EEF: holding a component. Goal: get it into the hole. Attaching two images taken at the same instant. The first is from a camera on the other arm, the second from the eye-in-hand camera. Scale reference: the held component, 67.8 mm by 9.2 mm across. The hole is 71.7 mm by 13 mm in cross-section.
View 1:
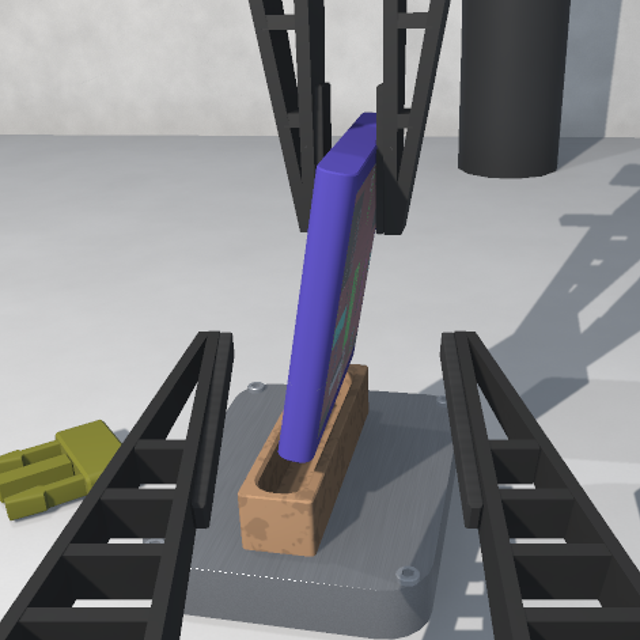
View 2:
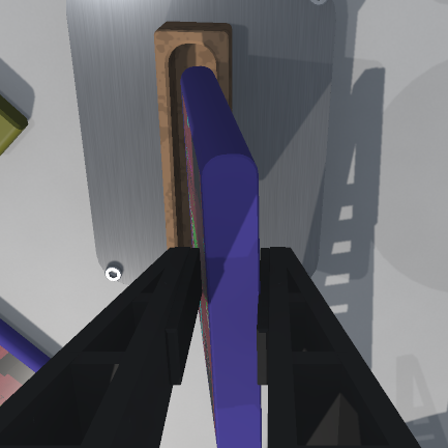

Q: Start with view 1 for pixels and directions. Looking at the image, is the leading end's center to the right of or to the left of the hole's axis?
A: right
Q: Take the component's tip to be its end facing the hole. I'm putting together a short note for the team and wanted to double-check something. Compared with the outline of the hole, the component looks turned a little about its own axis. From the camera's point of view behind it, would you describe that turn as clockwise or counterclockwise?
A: Counterclockwise
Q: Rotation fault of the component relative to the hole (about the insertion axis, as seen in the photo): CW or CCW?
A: CCW
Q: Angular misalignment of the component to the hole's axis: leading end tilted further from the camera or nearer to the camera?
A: further
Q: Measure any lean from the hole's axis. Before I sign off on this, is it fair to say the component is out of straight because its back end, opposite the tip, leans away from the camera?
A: No
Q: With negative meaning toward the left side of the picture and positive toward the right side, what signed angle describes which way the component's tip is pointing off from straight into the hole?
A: -10°
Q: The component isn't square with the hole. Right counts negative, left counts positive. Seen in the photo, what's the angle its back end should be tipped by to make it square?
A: 10°
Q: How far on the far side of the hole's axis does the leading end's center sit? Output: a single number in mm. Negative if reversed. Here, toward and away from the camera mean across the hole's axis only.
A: -2.7
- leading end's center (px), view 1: [319, 397]
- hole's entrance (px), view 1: [310, 421]
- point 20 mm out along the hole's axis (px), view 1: [307, 358]
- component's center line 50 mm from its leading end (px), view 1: [346, 227]
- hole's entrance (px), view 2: [195, 173]
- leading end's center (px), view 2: [204, 190]
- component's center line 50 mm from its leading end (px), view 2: [223, 275]
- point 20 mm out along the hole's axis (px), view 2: [187, 199]
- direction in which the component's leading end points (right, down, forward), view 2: [-0.17, -0.49, 0.86]
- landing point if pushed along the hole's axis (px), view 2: [207, 179]
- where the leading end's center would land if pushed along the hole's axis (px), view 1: [321, 425]
